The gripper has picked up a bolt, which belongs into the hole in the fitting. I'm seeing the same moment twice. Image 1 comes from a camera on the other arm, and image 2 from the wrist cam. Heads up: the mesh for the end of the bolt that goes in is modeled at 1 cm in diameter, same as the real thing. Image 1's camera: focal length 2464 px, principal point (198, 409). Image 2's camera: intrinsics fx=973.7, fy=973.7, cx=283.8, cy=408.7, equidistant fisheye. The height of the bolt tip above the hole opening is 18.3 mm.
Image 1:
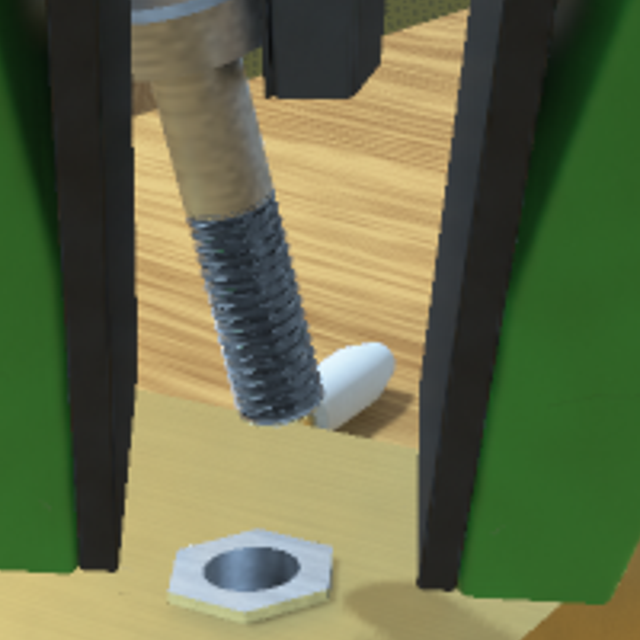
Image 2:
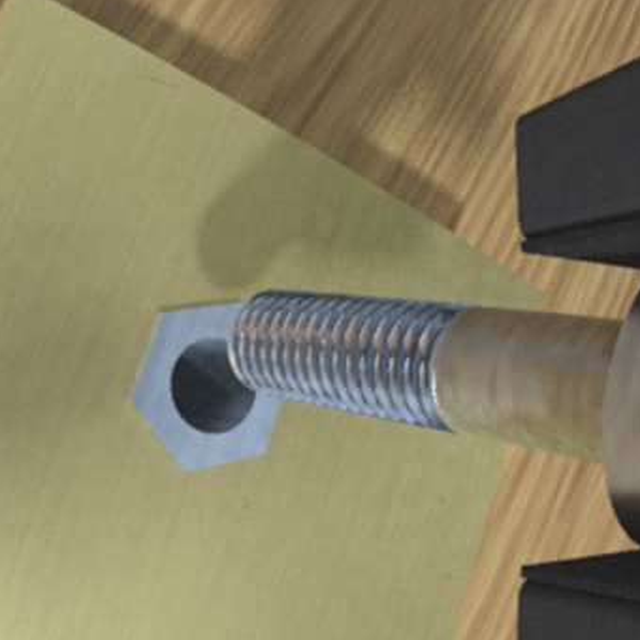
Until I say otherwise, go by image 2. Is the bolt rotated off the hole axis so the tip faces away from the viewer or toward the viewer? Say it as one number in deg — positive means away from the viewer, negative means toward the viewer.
-7
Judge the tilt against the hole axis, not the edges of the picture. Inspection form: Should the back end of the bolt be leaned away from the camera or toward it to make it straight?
The back end should be leaned 7° toward the camera.
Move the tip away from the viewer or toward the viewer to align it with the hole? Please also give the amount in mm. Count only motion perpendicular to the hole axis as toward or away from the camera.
Away, 3 mm
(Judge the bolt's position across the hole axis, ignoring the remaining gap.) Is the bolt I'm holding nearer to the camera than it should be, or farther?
It's nearer than it should be.
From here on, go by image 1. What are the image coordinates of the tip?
(282, 406)
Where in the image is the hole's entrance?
(251, 569)
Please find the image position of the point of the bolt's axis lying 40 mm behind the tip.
(196, 69)
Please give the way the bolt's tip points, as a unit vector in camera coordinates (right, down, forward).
[0.23, 0.86, 0.46]
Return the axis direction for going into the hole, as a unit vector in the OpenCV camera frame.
[0.07, 0.92, 0.39]
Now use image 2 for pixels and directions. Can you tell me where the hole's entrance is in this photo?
(214, 385)
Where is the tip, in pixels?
(268, 341)
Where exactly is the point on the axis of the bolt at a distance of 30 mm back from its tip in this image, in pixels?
(523, 378)
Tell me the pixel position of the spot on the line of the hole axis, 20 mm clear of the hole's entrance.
(311, 381)
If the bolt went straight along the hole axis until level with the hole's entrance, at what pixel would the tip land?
(183, 351)
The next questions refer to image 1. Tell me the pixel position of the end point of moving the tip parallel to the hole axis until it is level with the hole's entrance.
(291, 555)
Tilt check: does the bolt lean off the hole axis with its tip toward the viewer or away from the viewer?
Away
